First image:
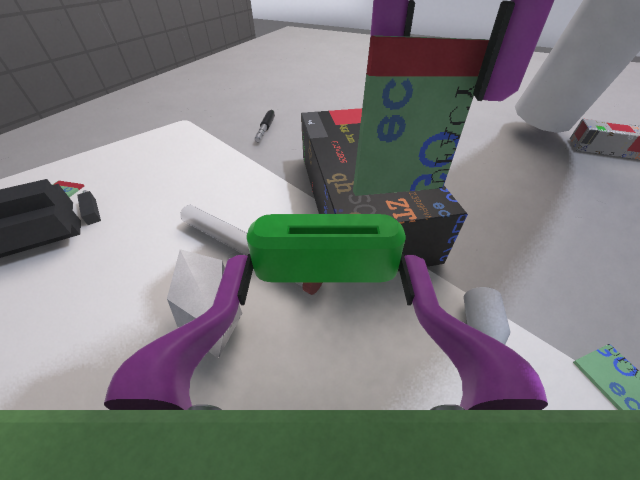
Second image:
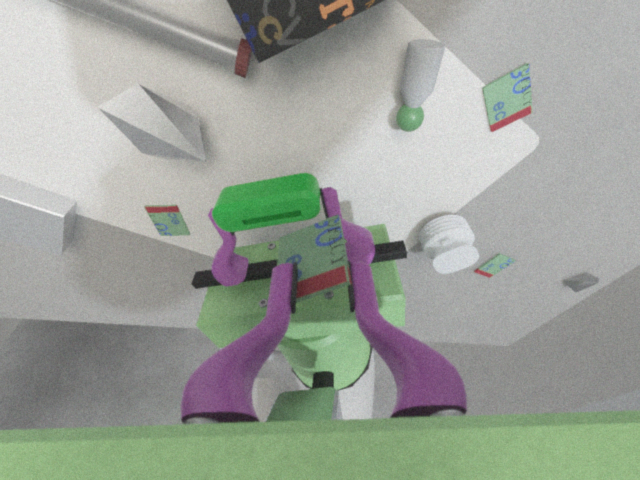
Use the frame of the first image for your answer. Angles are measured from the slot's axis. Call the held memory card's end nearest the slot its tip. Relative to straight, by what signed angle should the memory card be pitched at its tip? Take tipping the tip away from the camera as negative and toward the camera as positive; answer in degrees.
-3°
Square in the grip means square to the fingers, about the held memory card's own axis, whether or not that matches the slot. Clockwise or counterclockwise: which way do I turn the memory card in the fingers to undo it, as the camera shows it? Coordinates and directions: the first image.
clockwise
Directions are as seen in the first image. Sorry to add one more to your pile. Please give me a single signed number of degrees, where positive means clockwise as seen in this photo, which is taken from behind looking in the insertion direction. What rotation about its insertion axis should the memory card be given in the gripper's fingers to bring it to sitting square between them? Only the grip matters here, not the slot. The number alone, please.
24
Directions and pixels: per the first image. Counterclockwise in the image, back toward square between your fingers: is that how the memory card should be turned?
No
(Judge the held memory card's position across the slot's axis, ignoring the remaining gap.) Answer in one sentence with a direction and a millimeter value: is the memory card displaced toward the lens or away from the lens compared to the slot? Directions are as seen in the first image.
It is displaced 4.2 mm away from the lens.
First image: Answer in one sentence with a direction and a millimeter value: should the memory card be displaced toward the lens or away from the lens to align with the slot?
It should be displaced 4.2 mm toward the lens.
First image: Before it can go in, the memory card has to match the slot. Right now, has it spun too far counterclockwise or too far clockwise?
counterclockwise
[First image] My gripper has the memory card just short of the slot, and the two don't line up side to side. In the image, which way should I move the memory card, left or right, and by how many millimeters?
Left, 16.1 mm
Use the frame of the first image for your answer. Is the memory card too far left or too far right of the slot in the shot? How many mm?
Right, 16.1 mm
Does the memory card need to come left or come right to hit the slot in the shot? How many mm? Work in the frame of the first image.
Left, 16.1 mm
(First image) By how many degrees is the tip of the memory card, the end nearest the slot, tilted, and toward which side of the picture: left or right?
2° to the left
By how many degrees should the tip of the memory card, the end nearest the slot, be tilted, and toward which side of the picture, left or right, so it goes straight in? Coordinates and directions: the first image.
2° to the right
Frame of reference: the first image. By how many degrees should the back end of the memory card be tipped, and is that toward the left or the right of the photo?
2°, toward the left.
